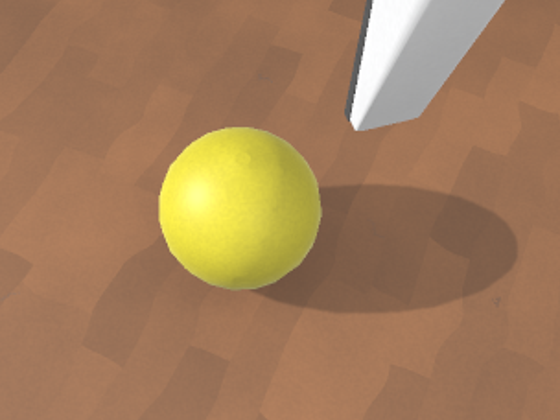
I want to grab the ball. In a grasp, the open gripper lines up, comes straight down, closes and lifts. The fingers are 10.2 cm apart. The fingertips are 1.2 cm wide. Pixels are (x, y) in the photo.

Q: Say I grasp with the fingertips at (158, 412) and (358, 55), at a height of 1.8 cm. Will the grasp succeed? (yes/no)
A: yes
